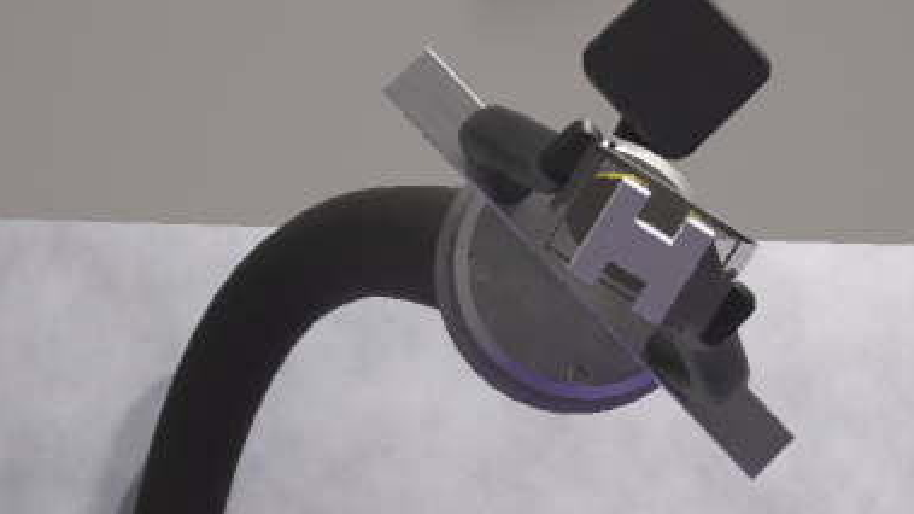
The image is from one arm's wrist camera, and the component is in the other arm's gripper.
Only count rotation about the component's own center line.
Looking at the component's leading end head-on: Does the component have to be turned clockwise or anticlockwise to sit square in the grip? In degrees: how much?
14.6 degrees clockwise

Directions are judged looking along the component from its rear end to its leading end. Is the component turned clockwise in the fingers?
yes

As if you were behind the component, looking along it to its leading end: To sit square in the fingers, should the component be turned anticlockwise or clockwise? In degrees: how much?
14.6 degrees anticlockwise
